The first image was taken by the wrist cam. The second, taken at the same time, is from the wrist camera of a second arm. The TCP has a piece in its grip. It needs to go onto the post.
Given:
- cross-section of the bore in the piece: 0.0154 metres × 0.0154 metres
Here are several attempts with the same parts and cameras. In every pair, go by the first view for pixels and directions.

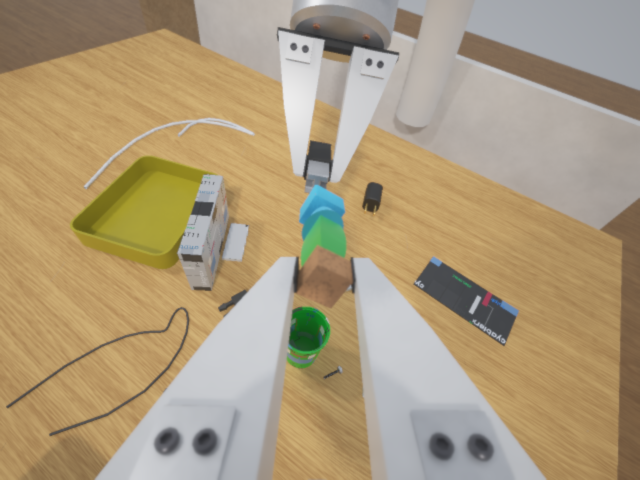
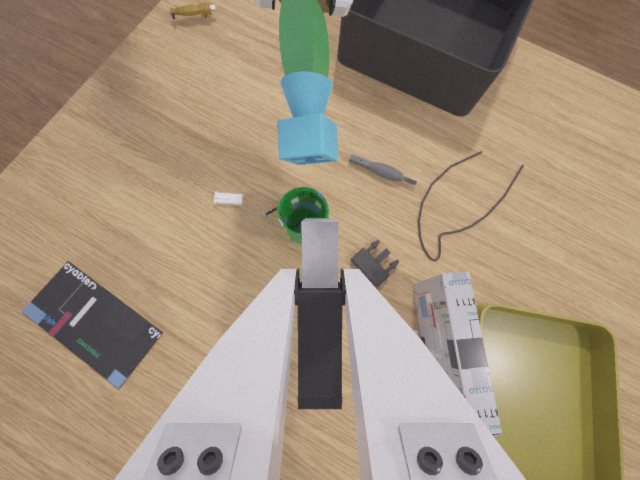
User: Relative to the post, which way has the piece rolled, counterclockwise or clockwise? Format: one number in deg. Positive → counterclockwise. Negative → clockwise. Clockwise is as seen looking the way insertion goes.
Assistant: -21
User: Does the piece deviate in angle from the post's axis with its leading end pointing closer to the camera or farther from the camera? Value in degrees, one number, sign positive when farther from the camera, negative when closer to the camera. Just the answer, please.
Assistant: -1
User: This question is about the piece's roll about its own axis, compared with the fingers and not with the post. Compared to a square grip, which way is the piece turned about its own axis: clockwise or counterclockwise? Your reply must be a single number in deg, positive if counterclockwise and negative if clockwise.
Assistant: -31
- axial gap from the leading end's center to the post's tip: 25.2 mm

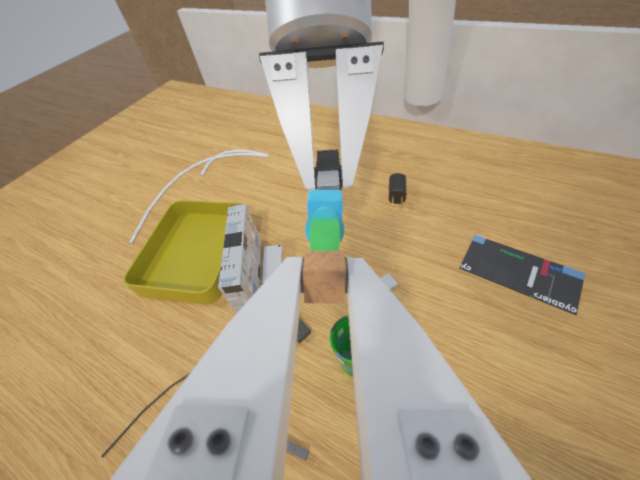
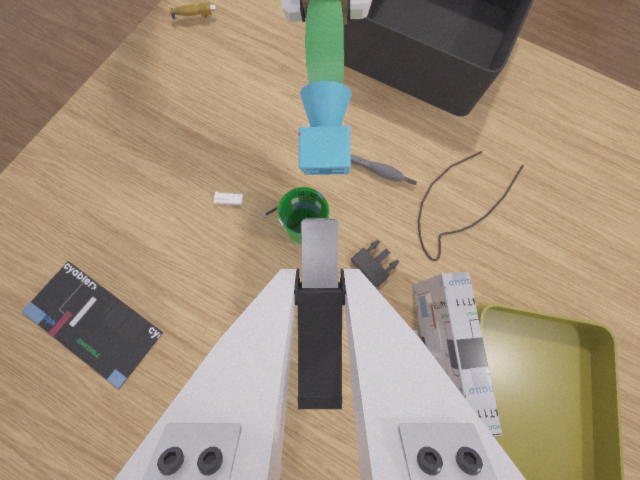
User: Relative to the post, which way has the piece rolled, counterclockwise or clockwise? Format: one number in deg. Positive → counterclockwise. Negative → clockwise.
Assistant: -5
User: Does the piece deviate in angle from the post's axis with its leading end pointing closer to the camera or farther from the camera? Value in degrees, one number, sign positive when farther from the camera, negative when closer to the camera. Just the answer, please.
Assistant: -2
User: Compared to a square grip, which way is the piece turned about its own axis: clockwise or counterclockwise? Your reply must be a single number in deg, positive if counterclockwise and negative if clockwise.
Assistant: 0
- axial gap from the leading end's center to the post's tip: 19.9 mm
